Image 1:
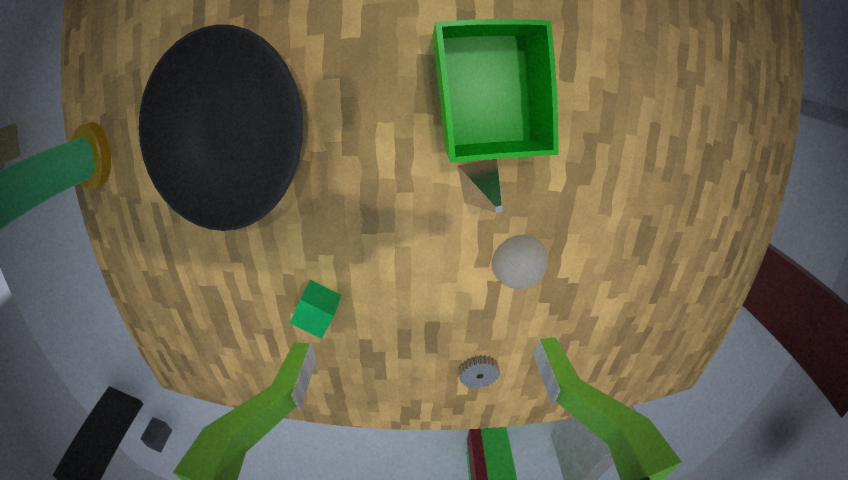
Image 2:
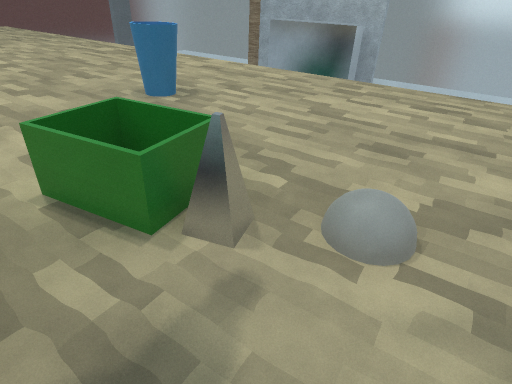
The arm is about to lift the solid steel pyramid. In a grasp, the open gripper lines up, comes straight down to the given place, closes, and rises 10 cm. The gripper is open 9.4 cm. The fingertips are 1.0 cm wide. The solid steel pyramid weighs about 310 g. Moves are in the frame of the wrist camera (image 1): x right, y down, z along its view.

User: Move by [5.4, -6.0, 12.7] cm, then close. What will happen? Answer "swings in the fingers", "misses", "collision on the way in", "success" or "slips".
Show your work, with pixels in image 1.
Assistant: Open fingertips: [433, 224] and [546, 222]
Their height above the table: 5.5 cm
Way in: clear.
Between the pads: nothing. They close 0.7 cm to the side of it.
Answer: misses
